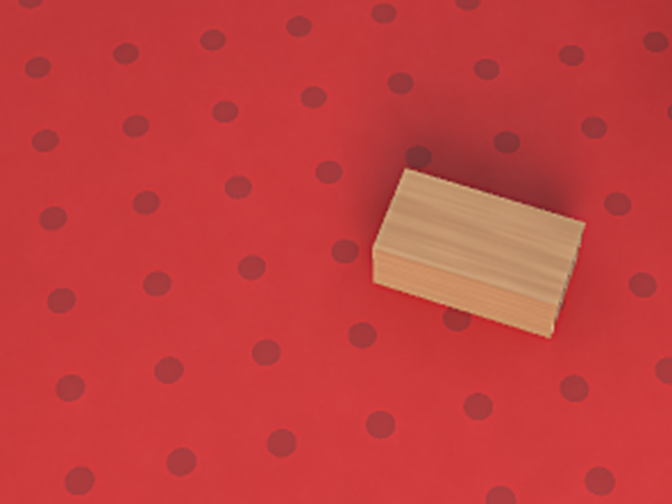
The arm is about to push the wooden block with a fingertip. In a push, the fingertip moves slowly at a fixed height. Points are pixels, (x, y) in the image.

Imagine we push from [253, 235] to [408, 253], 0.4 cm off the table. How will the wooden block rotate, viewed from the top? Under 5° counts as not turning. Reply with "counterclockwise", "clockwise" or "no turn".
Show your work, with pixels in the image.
In the image, it goes mostly right.
The center of mass is at [477, 253]. Projected to the push's height, it's at [476, 262].
The push's line passes through the center of mass.
Pushing right, through the center of mass, slides it with almost no turn.
Answer: no turn
